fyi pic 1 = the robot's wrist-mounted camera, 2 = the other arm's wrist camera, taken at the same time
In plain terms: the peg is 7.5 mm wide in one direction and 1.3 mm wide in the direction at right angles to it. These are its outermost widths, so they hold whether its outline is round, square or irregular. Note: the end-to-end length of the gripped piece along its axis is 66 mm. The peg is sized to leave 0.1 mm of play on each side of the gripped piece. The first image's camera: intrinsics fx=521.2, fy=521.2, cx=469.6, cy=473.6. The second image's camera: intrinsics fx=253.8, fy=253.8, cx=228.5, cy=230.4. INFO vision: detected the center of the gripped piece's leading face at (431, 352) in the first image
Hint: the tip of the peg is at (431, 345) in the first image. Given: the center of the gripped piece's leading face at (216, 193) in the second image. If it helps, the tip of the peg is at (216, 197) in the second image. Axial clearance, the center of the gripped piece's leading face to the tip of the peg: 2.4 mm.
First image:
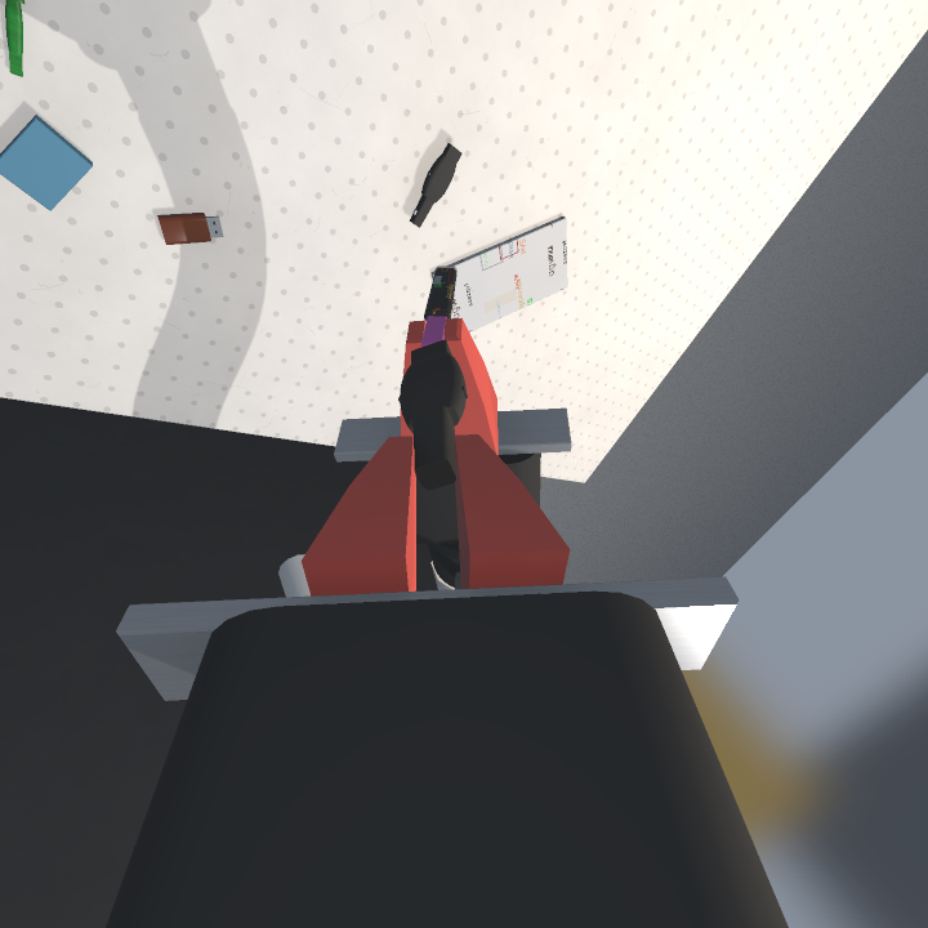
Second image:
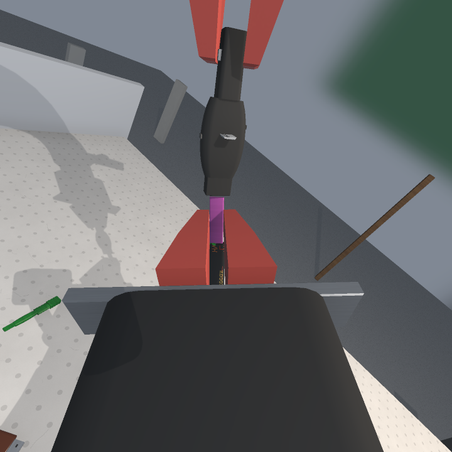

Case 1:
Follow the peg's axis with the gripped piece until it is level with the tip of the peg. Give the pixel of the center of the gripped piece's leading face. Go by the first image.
(432, 349)

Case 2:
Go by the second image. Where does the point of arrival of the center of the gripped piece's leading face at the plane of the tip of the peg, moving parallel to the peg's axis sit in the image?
(216, 198)

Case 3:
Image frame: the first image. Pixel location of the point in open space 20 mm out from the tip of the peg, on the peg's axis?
(426, 370)

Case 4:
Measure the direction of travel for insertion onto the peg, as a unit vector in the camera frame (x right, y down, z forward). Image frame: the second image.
[-0.04, 0.90, 0.43]

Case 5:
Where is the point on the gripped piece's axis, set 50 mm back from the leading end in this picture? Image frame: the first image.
(434, 437)

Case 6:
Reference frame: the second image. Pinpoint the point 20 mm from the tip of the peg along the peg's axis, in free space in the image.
(217, 157)

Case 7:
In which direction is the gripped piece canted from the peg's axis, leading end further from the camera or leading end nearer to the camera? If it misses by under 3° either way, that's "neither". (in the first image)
neither

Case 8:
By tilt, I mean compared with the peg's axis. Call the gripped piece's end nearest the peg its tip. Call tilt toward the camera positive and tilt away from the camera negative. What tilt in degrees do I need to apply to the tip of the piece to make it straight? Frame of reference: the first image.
-2°

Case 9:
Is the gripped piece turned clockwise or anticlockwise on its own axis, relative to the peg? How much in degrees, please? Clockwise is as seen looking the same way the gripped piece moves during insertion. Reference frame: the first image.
Anticlockwise, 19°

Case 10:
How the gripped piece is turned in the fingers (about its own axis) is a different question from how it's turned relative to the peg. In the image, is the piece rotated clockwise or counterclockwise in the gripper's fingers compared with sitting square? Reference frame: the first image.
counterclockwise

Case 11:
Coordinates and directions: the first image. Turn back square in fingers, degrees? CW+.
+19°

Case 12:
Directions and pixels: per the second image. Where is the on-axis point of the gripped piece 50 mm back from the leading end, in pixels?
(228, 79)

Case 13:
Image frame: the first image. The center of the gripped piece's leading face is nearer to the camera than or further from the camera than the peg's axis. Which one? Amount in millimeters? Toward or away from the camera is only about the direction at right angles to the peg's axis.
Further, 2 mm

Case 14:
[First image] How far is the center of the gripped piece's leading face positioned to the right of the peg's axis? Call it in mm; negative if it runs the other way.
0

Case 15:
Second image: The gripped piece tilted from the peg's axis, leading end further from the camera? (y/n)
Yes

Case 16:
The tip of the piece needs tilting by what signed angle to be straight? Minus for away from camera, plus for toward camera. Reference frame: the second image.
+3°
